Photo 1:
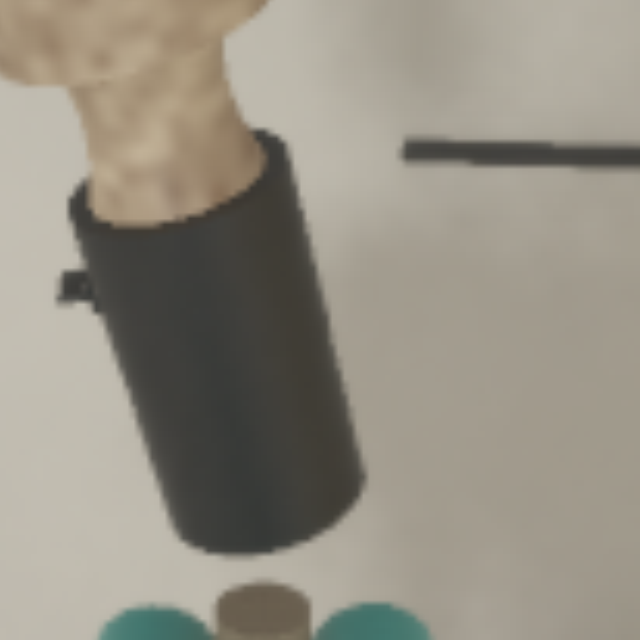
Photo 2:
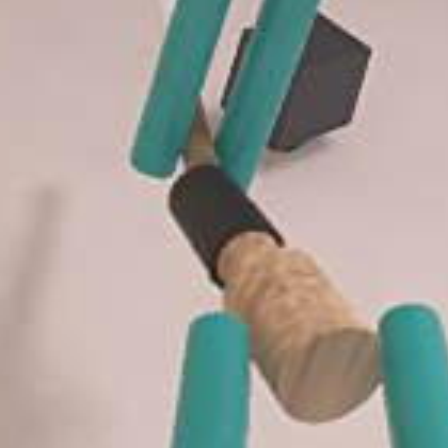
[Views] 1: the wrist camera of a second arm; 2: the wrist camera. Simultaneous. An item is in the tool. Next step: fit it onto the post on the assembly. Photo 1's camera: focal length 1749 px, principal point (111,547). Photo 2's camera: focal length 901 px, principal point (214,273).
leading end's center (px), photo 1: (266,496)
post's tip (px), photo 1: (262,609)
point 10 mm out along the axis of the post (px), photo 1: (261,513)
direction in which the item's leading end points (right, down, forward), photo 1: [0.27, 0.78, 0.57]
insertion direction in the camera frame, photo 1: [0.06, 0.84, 0.54]
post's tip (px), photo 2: (201,170)
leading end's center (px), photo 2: (202,196)
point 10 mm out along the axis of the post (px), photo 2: (206,188)
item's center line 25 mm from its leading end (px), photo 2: (239,247)
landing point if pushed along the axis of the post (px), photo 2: (197,176)
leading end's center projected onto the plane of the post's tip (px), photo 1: (267,596)
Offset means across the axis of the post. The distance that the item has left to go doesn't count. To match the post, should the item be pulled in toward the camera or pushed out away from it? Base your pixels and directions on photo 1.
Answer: Pulled in
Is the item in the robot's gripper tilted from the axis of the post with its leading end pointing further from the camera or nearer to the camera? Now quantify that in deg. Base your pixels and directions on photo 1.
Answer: 4.2 degrees further
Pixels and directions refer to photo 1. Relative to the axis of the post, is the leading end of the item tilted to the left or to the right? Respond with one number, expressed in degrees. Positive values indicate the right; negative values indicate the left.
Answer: 12.4
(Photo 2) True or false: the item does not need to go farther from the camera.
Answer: True
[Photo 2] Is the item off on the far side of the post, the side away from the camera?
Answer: Yes
